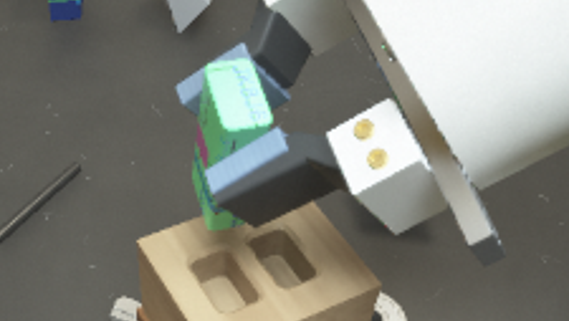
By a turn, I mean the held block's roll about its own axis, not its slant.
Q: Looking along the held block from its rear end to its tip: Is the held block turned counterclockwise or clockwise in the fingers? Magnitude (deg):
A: clockwise, 1°
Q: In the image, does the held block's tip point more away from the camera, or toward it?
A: away
